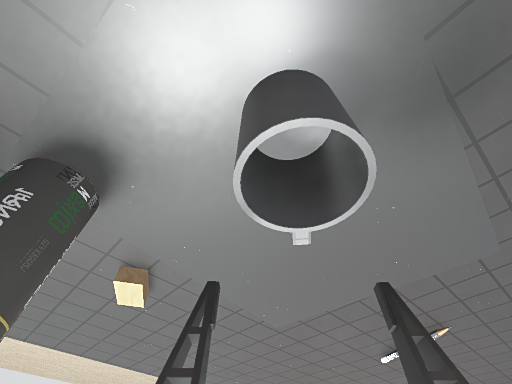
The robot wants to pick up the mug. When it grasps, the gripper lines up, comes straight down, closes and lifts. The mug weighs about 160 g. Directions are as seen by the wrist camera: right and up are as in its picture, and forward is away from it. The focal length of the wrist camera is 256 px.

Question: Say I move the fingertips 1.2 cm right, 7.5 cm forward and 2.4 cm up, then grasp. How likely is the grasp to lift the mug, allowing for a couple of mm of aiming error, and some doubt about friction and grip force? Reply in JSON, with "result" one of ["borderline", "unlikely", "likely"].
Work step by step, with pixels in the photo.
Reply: Open fingertips: (249, 216) and (344, 216)
Their height above the table: 3.6 cm
Way in: clear.
The fingers overlap it by 2.8 cm from their tips.
Width at the pads: 1.1 cm
Once gripped, the pads press on it head-on.
Weight: about 160 g
Center of mass: (294, 151), 5.4 cm horizontally from the middle of where it's gripped
The pads can hold that.
Answer: {"result": "likely"}

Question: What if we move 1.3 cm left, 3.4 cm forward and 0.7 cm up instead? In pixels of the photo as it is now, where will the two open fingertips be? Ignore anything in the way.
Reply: (206, 252) and (326, 253)

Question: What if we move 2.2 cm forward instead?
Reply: (225, 269) and (355, 270)

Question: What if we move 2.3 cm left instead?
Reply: (170, 284) and (324, 285)

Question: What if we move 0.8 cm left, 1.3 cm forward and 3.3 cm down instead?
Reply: (208, 339) and (347, 340)
